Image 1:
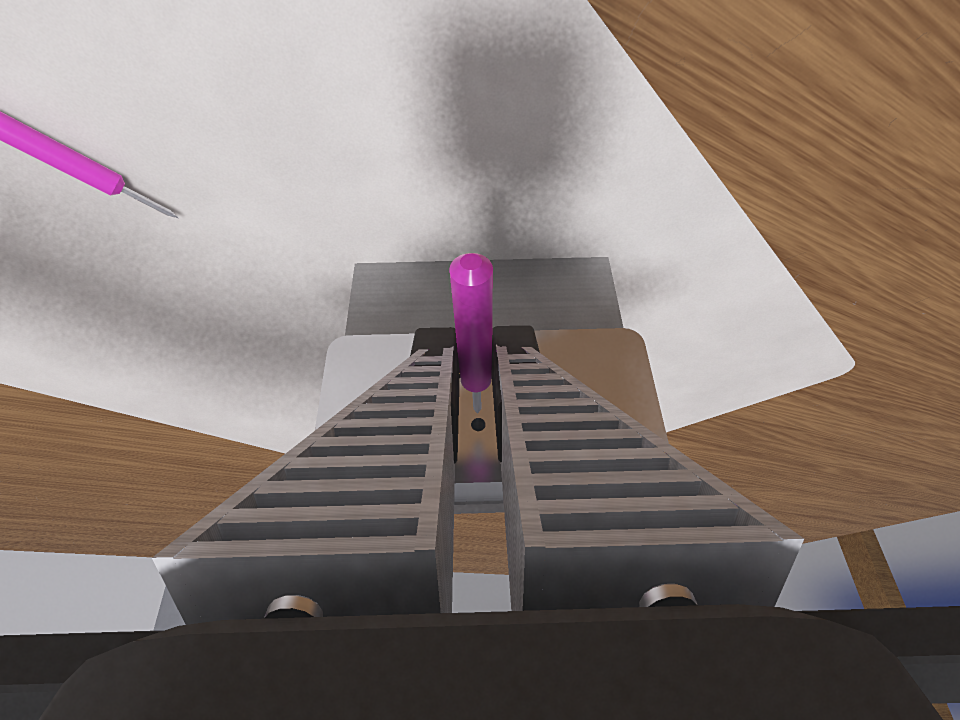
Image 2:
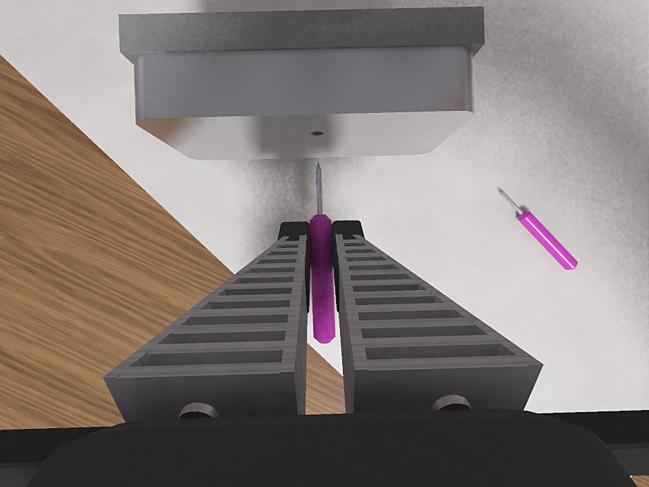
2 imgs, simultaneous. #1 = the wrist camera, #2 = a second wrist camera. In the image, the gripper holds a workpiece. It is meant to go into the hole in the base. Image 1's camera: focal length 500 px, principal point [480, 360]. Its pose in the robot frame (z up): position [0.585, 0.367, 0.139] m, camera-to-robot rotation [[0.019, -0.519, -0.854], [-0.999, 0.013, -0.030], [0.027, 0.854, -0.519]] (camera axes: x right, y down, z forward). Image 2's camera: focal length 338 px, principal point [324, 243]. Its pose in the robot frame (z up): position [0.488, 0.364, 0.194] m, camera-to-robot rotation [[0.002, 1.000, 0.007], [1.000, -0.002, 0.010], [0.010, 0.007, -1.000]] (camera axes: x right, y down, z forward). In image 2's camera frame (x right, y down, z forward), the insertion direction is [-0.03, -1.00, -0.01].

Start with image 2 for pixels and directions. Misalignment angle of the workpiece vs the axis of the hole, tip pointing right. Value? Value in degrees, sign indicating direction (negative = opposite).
-0.4

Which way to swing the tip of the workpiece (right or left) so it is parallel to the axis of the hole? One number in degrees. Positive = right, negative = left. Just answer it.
+0.4

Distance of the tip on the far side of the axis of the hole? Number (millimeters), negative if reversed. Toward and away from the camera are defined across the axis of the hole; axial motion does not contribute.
-1
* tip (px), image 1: [477, 413]
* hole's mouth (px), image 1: [478, 424]
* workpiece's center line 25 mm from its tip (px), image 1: [475, 366]
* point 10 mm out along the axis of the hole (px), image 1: [477, 409]
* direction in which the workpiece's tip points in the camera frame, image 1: [0.01, 0.52, 0.85]
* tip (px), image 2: [318, 162]
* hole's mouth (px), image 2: [317, 133]
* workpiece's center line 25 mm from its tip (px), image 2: [321, 237]
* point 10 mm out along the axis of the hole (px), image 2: [318, 163]
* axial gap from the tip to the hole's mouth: 10 mm
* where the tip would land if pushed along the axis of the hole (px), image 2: [317, 132]
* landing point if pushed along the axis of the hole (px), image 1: [478, 427]
